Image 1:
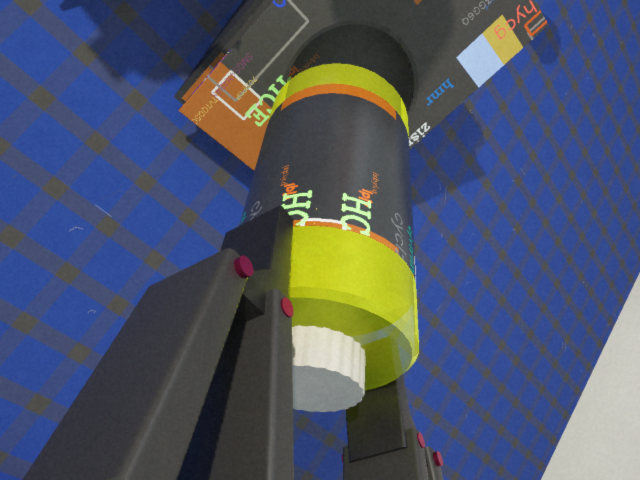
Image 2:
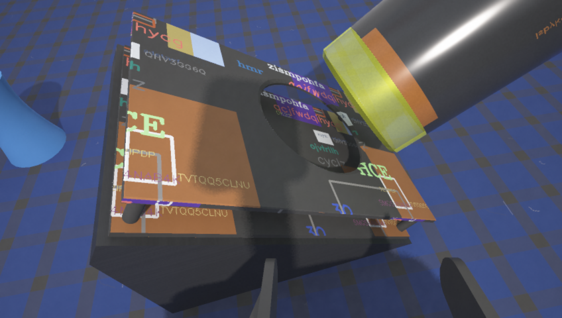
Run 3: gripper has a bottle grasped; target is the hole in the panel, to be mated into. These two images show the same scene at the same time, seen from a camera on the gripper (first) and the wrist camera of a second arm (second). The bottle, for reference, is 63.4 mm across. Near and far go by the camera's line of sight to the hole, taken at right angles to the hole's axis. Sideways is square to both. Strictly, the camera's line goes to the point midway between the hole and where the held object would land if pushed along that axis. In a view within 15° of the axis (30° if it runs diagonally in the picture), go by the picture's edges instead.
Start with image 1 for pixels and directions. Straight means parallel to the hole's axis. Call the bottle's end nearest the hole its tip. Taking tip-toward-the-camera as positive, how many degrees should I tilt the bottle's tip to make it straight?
-5 degrees
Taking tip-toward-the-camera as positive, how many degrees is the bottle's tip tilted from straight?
5 degrees
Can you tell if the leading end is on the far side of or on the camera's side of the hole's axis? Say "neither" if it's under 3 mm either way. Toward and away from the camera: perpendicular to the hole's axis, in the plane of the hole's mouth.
neither
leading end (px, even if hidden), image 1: (338, 125)
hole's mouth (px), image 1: (351, 95)
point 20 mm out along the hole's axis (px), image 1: (360, 109)
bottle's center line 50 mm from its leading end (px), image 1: (330, 199)
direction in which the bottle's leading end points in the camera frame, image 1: [0.09, -0.75, 0.65]
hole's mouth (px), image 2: (315, 122)
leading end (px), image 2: (357, 102)
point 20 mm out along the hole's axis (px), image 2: (338, 94)
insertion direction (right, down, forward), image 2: [-0.52, 0.62, 0.59]
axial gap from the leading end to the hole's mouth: 0.021 m
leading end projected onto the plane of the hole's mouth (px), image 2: (332, 130)
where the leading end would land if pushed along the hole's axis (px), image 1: (331, 109)
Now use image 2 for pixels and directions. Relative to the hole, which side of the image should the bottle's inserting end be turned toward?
Right
